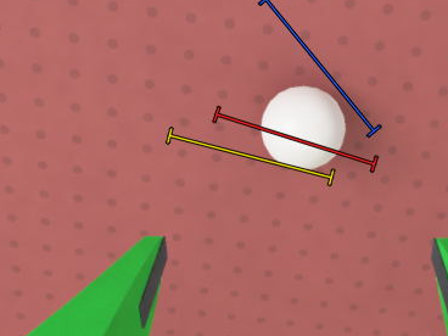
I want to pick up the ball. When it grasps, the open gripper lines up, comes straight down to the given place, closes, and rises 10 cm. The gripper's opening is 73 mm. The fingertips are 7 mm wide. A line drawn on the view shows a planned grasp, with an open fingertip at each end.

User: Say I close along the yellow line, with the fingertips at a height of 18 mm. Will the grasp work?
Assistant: No.
